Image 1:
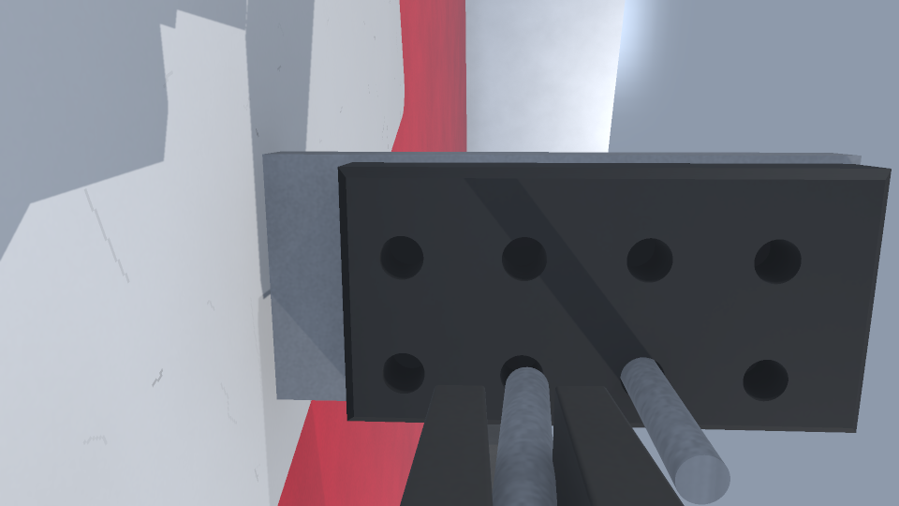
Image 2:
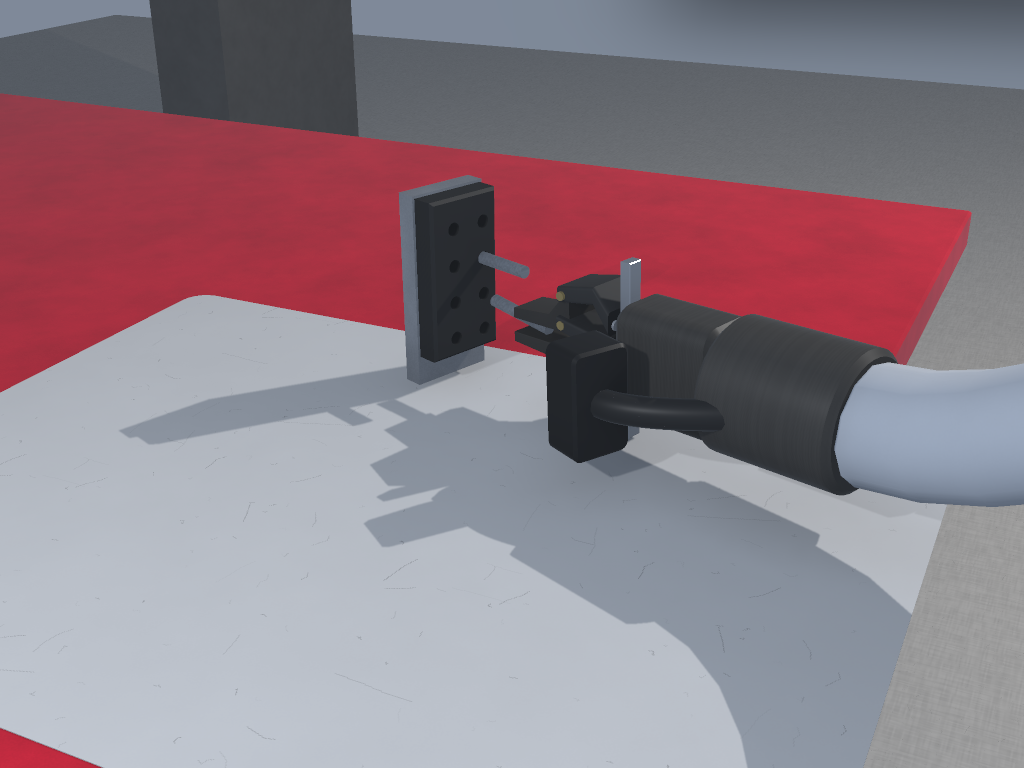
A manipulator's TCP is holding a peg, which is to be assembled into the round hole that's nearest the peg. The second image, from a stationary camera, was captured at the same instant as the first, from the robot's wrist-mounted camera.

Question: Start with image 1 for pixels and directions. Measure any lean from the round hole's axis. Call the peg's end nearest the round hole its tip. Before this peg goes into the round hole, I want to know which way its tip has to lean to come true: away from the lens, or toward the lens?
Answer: Toward the lens
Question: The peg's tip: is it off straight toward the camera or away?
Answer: Away, by 4°.
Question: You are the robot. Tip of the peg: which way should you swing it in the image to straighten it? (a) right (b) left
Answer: b
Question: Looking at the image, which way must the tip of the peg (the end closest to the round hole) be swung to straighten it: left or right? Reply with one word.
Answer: left
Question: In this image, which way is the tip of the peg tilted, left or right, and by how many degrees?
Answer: Right, 3 degrees
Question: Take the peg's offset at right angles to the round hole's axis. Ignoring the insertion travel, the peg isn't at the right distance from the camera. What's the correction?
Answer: Move it farther from the camera.
